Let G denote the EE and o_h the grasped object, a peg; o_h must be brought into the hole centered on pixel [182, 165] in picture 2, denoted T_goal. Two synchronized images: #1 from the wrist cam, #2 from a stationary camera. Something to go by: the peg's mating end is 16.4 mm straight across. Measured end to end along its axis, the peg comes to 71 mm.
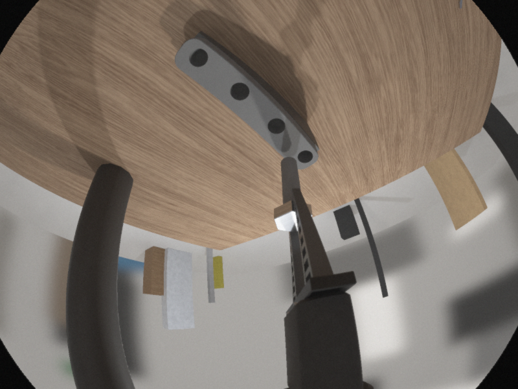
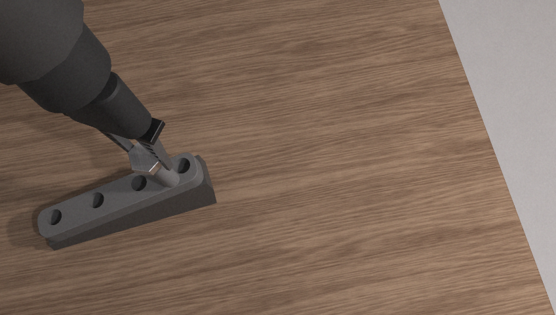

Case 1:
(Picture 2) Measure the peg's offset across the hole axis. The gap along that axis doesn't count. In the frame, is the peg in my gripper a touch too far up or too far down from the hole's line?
down
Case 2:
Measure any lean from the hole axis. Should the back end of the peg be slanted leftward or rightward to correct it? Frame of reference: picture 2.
It should be slanted leftward.
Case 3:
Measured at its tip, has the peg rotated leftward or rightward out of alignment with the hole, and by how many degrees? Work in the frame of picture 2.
Leftward, 3°
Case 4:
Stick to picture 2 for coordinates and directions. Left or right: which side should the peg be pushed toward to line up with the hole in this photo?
right
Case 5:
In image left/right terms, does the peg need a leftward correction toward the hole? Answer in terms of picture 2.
No
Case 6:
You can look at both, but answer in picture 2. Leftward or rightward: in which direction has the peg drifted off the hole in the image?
Leftward
